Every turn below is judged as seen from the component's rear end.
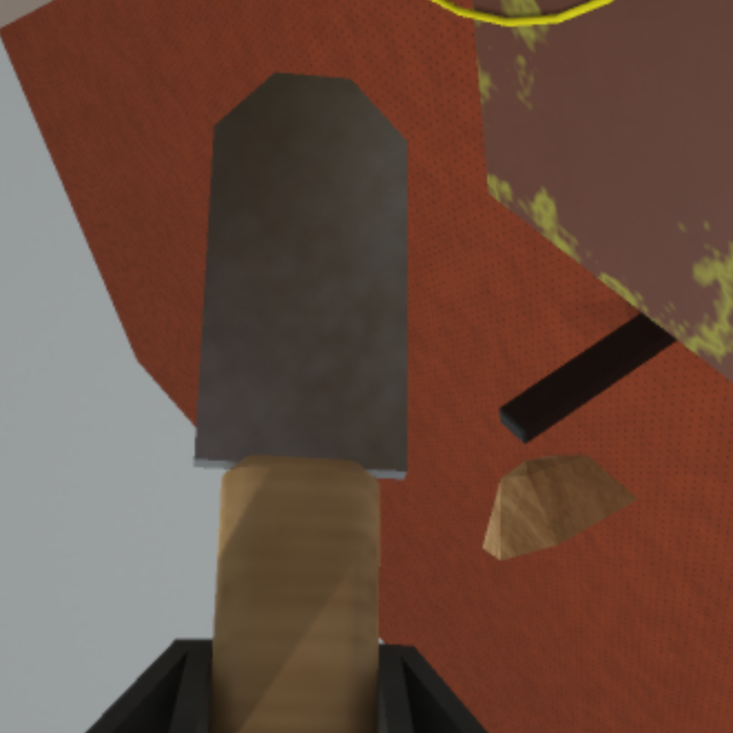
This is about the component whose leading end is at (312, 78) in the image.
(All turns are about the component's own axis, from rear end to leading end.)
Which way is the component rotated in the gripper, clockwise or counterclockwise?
Clockwise
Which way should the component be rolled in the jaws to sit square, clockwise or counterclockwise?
Counterclockwise
